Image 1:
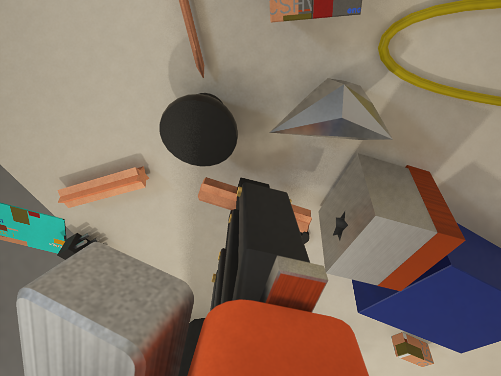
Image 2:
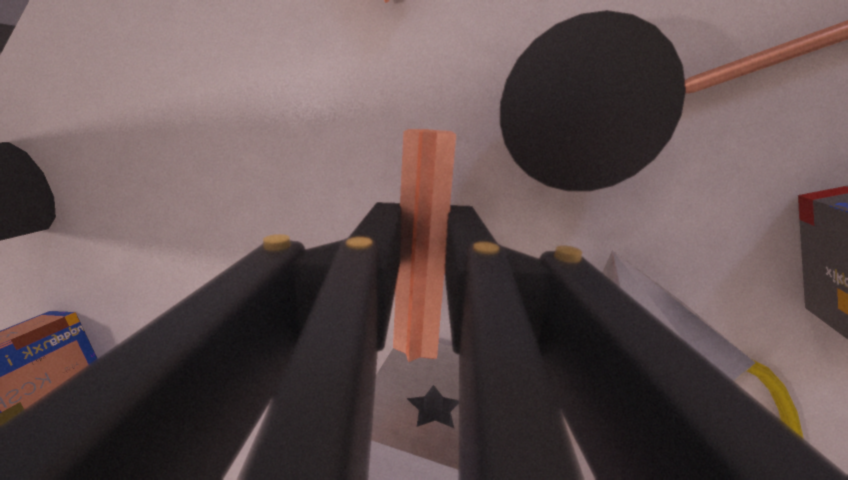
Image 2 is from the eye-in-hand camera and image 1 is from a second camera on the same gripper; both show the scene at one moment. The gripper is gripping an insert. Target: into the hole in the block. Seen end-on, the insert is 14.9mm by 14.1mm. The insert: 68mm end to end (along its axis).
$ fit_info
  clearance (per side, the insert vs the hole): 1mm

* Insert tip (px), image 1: (308,222)
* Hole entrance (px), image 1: (340,225)
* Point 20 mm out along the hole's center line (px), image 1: (308,217)
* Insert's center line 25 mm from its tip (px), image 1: (269,210)
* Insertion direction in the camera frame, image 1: [0.96, 0.26, 0.15]
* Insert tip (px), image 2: (416,351)
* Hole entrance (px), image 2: (434,406)
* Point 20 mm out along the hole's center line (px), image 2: (439,356)
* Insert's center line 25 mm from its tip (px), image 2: (421,278)
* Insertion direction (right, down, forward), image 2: [-0.07, 0.93, 0.36]
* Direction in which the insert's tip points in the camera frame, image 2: [-0.07, 0.96, 0.26]
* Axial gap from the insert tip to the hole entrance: 16.0 mm
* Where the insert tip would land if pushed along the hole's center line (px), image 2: (414,390)
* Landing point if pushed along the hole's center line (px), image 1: (332,228)
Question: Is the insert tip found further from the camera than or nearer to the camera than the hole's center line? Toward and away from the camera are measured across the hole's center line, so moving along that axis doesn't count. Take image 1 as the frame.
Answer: Further
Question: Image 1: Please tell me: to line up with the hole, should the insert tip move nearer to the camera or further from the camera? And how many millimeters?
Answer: 9.1 mm nearer
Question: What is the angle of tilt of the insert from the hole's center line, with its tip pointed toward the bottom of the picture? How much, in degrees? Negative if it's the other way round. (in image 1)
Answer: 3
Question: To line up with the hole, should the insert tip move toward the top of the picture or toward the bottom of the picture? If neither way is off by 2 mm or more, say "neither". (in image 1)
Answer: Up
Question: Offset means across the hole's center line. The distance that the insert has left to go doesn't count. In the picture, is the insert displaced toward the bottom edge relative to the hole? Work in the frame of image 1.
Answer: Yes
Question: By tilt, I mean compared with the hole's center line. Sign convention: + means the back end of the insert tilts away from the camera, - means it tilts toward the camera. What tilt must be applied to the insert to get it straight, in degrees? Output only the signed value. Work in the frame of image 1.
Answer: -5
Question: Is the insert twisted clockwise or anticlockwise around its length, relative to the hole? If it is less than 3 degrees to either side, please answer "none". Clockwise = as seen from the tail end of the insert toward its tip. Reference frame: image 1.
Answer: Anticlockwise
